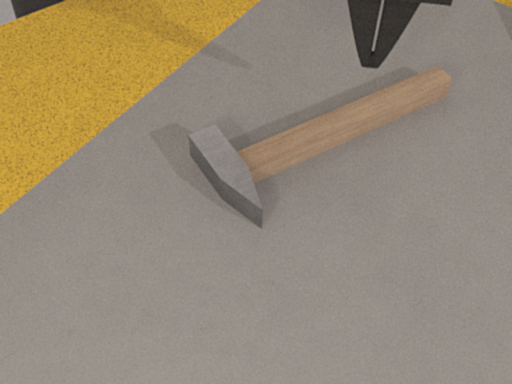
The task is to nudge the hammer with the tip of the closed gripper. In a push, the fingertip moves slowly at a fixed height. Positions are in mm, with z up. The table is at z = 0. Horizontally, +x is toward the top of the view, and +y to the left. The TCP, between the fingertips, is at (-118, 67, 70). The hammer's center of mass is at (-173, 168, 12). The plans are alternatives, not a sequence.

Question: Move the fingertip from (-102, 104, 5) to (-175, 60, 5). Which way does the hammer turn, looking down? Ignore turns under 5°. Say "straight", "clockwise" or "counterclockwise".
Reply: clockwise

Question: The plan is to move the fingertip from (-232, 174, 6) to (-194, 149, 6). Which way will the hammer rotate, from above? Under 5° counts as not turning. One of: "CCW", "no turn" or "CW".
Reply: CCW

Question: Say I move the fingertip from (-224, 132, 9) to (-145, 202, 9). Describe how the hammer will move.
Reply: It slides, and turns clockwise by about 25° (seen from above).

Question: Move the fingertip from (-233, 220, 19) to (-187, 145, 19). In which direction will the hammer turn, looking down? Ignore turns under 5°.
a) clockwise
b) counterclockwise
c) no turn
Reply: b

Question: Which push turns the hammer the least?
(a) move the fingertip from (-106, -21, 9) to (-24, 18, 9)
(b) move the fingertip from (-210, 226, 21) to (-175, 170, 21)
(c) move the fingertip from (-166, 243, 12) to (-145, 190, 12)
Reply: (b)

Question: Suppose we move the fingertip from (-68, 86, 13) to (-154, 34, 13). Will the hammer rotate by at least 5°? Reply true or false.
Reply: true

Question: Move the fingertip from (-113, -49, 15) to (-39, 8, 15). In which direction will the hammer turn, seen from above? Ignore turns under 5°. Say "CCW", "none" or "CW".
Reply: CCW

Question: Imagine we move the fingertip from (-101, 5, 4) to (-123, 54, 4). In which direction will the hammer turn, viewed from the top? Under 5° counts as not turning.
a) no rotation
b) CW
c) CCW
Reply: a
